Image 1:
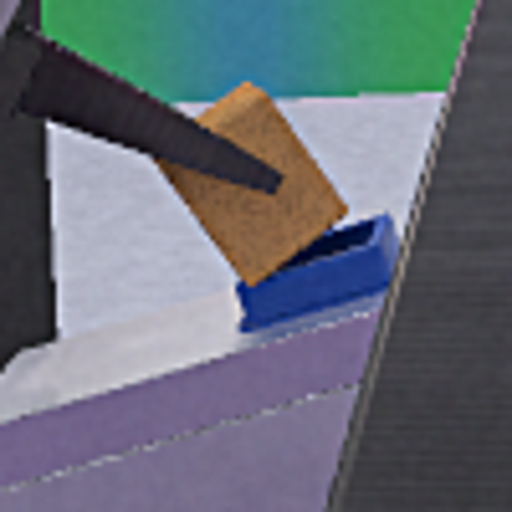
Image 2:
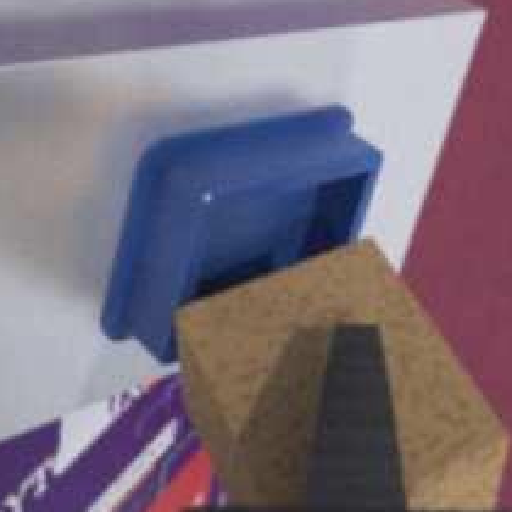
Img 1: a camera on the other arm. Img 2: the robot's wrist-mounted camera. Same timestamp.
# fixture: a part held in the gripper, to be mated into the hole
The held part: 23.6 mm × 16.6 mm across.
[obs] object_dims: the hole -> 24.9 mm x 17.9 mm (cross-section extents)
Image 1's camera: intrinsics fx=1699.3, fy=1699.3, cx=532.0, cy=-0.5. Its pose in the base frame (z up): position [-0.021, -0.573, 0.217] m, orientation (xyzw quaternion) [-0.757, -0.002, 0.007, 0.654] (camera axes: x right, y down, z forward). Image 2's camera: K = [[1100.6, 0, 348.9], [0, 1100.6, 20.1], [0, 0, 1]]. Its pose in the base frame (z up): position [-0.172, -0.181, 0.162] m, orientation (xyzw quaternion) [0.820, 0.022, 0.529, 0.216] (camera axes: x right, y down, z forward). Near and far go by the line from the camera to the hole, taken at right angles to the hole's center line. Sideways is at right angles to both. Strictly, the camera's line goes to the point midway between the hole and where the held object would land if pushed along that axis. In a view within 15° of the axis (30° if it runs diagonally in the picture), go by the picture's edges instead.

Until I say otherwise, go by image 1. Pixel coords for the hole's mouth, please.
(314, 248)

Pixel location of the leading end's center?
(292, 242)

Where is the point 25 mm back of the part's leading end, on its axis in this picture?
(218, 140)

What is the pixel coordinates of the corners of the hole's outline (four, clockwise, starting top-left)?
(262, 253), (378, 217), (369, 243), (246, 280)

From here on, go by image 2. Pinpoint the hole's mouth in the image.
(279, 254)

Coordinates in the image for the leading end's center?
(274, 314)

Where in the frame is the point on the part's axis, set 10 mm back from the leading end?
(312, 382)

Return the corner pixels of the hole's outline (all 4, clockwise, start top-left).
(215, 211), (370, 169), (332, 290), (179, 348)

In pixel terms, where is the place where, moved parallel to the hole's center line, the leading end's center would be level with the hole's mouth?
(253, 296)

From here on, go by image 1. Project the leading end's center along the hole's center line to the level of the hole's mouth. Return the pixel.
(298, 259)

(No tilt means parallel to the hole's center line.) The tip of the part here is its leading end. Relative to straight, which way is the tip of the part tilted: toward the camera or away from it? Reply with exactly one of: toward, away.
away

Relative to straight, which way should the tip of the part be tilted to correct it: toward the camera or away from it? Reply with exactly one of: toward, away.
toward

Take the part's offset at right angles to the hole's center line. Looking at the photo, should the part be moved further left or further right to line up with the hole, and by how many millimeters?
Further right, 3.6 mm

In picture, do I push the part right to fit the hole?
Yes

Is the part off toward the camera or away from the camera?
toward the camera

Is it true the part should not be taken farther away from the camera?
No

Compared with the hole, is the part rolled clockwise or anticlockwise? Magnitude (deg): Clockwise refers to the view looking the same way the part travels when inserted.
Anticlockwise, 21 degrees

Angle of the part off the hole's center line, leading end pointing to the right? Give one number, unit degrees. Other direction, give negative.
16
